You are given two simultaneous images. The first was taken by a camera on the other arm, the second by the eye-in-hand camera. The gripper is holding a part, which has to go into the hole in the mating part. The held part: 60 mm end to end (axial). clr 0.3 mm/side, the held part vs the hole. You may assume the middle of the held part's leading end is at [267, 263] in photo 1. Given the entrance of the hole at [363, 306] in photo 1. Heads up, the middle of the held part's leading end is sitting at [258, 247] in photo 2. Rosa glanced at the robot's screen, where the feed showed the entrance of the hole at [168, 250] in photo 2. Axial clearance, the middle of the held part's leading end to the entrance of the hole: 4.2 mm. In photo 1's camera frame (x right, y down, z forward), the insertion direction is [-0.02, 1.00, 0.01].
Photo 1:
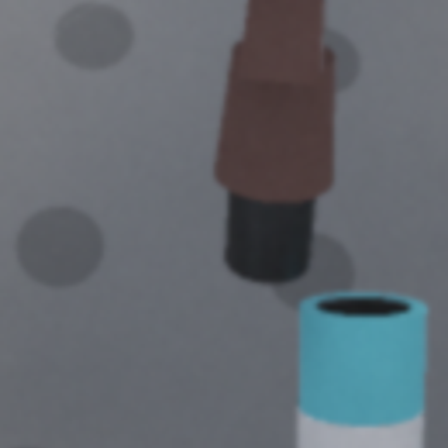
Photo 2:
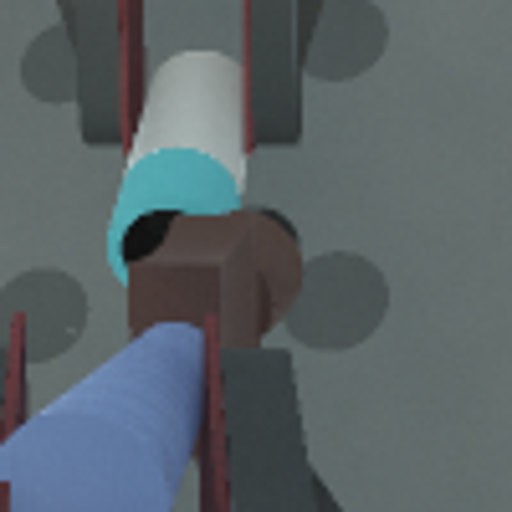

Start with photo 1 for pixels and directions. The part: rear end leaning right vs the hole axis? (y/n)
yes
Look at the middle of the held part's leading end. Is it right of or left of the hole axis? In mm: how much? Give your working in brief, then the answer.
Tip at [267, 263], hole at [363, 306]
Gap along the axis ≈ 4.2 mm
Pushed straight in, it lands at [266, 311]
Its miss has a component of 96.6 px left
Scale that way ≈ 11.57 px/mm
Offset = 96.6 / 11.57 = 8.3 mm
Answer: 8.3 mm left
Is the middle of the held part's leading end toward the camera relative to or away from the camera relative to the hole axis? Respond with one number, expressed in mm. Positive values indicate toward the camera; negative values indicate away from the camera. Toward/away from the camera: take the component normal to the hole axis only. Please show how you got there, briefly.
Photo 1: tip at [267, 263], hole at [363, 306]
Photo 2: tip at [258, 247], hole at [168, 250]
Let g be the gap along the axis, d the offset away from photo 1's camera, and s the offset to the right in photo 1
s ≈ -8.3 mm
In photo 1 it looks 3.4 mm out along the axis: 0.97 g + 0.22 d + 0.01 s = 3.4
In photo 2 it looks -1.8 mm out along the axis: 0.53 g + 0.82 d + 0.23 s = -1.8
Solving: g = 4.2 mm, d = -2.6 mm
Answer: 2.6
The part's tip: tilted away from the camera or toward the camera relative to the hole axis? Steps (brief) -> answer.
If it were straight, the part would be seen about 79° from end-on
It's seen about 61° from end-on
Its rear end leans 79 - 61 = 18° toward the camera, so its tip points away from the camera
Answer: away
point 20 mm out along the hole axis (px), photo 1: [367, 78]
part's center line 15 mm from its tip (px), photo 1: [279, 100]
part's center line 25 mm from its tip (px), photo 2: [203, 324]
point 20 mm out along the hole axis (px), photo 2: [140, 379]
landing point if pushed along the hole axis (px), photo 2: [261, 223]
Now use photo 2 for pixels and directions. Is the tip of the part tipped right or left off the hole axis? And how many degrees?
8° right
